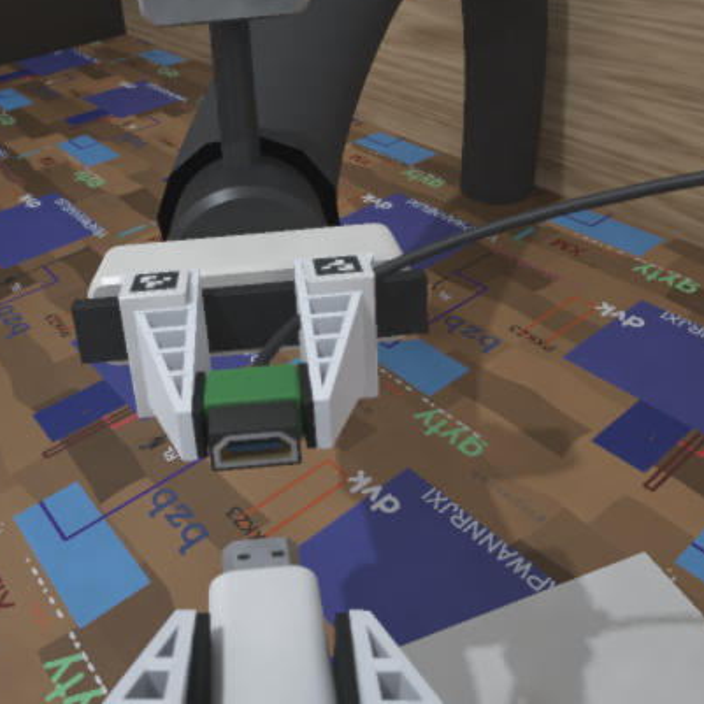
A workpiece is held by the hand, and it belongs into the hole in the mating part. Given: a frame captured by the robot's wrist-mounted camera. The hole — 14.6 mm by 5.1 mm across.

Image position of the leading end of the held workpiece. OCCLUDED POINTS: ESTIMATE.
(259, 547)
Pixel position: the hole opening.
(255, 449)
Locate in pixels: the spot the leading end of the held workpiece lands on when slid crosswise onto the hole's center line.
(256, 506)
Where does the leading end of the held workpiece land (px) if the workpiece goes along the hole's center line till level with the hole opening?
(257, 487)
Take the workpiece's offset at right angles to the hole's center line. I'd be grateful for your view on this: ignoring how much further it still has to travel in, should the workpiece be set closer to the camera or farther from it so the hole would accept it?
closer
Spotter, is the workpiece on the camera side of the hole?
No
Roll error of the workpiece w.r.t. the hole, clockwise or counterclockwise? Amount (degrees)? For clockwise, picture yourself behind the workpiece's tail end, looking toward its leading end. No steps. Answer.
clockwise, 2.0 degrees
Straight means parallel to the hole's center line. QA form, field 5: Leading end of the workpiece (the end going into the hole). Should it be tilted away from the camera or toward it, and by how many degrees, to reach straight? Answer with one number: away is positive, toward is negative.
2.3°
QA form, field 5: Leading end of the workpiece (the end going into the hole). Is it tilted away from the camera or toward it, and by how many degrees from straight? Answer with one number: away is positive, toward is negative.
-2.3°
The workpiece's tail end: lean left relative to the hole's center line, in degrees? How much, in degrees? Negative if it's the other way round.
-2.6
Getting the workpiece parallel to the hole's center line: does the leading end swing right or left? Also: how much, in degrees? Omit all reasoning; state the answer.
right, 2.6 degrees
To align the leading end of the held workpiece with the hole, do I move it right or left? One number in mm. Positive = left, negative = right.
+0.3
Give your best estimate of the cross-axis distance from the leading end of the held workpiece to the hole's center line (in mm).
9.3 mm
